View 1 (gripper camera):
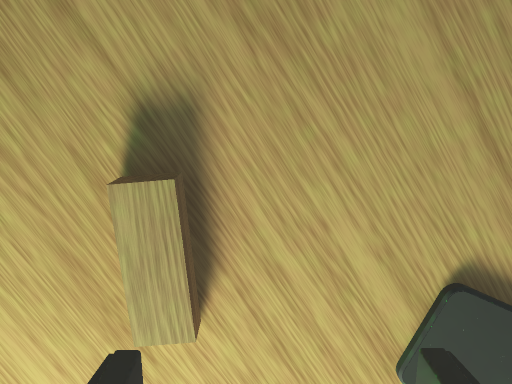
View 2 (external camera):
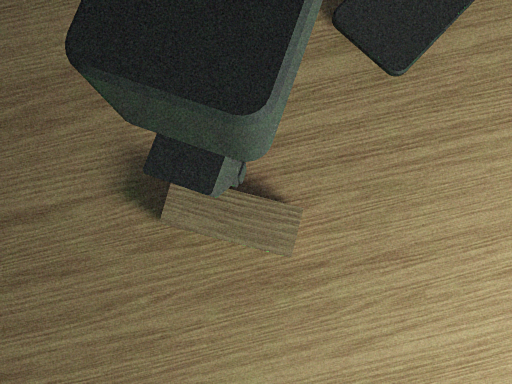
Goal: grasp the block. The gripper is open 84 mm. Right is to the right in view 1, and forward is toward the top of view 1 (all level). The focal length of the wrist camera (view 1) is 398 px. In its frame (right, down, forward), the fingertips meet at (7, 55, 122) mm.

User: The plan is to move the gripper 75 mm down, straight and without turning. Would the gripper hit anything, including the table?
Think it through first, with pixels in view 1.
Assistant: Path of the gripper's tip: (279, 371) to (270, 270)
Height above the table: 105 mm to 29 mm
Nothing is in the way.
Answer: No

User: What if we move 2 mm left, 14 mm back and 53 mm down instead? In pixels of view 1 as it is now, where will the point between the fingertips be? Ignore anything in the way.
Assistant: (267, 320)

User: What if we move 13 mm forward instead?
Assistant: (280, 333)

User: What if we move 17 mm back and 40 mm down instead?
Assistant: (273, 343)

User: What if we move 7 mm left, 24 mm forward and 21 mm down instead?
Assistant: (257, 269)

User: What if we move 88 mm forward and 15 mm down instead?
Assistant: (280, 76)

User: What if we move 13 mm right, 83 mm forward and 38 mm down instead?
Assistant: (312, 94)
